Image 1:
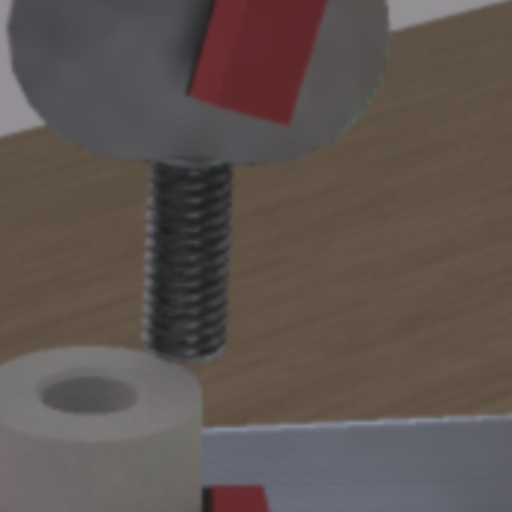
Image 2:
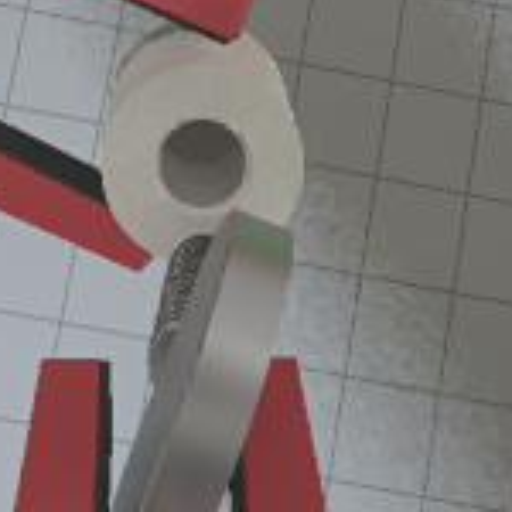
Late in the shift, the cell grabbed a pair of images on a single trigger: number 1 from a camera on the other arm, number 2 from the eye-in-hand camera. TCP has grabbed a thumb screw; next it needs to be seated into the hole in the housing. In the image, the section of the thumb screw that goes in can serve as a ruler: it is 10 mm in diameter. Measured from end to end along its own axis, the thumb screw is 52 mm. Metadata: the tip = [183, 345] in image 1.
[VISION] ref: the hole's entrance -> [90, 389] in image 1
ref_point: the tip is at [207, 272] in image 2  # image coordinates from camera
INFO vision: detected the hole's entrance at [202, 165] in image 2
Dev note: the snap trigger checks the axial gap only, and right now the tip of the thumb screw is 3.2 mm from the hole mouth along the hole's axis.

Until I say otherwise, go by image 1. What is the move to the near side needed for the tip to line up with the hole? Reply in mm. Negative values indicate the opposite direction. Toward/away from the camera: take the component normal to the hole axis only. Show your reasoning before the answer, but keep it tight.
Image 1: tip at [183, 345], hole at [90, 389]
Image 2: tip at [207, 272], hole at [202, 165]
Let g be the gap along the axis, d the offset away from image 1's camera, and s the offset to the right in image 1
s ≈ 10.6 mm
In image 1 it looks 4.8 mm out along the axis: 0.92 g + 0.4 d - 0.02 s = 4.8
In image 2 it looks -0.4 mm across the axis (right is positive): 0.89 d - 0.47 s = -0.4
Solving: g = 3.2 mm, d = 5.1 mm
Final answer: 5.1
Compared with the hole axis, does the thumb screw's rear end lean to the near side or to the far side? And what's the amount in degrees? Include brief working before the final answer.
If it were straight, the thumb screw would be seen about 69° from end-on
It's seen about 64° from end-on
Its rear end leans 69 - 64 = 5° to the near side, so its tip points to the far side
Final answer: near side, 5°
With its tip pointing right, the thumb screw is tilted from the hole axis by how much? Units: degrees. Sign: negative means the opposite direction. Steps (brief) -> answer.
Tip at [183, 345]
30 mm back along its center line: [193, 91]
If it were straight, that would be at [184, 86]
The difference has a component of 8.5 px right
At about 8.84 px/mm, that's 8.5 / 8.84 = 1.0 mm
Its rear end leans asin(1.0 / 30) = 2° that way, so its tip points left
Final answer: -2
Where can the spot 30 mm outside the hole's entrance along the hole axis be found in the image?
[90, 122]
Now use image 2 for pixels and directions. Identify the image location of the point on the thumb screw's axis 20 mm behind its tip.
[196, 351]
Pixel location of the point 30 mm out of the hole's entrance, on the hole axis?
[210, 269]
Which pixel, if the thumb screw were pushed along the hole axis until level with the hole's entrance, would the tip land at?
[207, 261]
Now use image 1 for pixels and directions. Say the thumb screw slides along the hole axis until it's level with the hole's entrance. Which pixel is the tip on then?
[183, 372]
